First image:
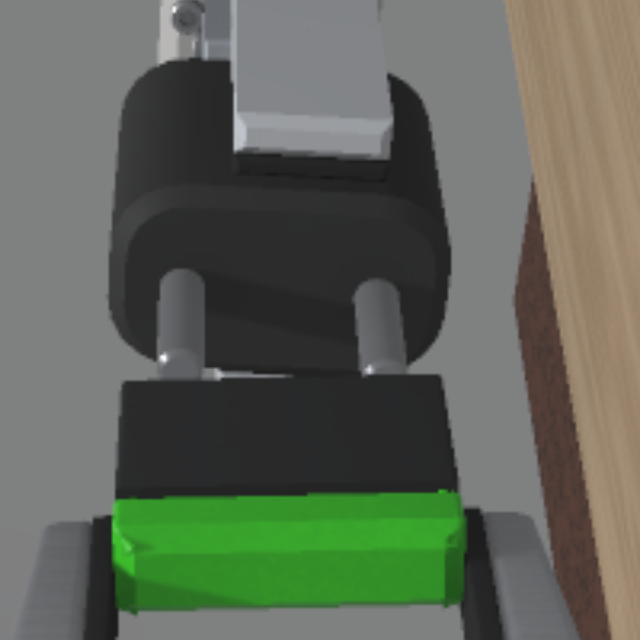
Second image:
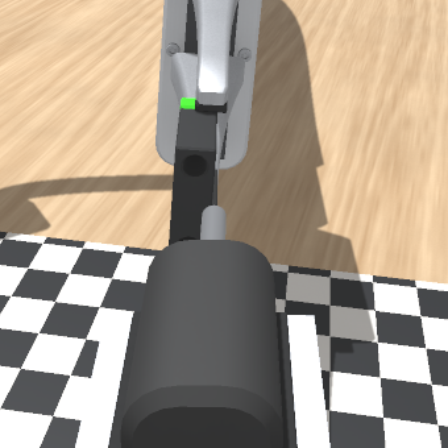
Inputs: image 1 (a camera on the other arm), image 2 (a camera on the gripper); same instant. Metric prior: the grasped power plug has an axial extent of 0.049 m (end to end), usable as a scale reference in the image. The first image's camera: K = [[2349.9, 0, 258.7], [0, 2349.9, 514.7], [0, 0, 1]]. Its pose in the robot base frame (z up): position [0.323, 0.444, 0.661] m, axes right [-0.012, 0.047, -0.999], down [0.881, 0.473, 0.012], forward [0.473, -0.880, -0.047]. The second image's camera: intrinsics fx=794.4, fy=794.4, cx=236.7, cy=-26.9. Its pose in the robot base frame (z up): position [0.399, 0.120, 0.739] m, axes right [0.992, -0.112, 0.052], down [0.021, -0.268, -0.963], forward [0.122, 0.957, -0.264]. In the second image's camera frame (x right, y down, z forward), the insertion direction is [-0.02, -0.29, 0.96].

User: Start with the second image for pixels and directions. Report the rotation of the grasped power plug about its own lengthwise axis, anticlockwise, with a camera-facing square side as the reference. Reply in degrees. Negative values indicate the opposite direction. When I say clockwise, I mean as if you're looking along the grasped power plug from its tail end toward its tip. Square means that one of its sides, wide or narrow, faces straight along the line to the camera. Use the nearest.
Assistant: +3
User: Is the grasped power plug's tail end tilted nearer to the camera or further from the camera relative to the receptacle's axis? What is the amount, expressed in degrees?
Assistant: 0 degrees
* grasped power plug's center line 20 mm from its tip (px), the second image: (210, 337)
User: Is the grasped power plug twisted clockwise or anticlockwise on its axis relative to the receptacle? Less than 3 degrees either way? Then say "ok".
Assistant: anticlockwise
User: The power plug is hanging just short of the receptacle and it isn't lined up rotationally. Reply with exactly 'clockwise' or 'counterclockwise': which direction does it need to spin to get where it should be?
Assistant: clockwise
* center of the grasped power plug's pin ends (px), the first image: (282, 376)
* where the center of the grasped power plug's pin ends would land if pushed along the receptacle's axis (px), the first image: (287, 464)
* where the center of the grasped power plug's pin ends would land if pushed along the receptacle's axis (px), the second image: (215, 211)
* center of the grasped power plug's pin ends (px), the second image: (214, 258)
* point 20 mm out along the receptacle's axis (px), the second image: (187, 272)
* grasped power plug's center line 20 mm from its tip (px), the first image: (278, 271)
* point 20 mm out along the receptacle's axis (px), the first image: (276, 304)
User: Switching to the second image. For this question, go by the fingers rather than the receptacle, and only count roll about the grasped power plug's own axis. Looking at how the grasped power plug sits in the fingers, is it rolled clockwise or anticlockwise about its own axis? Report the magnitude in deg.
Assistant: 0 degrees
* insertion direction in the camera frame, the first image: [0.02, 0.55, -0.83]
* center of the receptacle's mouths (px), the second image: (191, 208)
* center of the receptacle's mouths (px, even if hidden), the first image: (282, 416)
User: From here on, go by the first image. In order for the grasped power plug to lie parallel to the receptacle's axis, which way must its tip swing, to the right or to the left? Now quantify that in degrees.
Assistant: 0 degrees
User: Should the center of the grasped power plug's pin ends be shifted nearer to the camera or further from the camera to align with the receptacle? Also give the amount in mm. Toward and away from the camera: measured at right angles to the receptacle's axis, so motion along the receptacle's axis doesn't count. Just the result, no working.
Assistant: nearer, 4.9 mm
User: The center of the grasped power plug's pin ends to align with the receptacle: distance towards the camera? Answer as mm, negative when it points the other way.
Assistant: +4.9
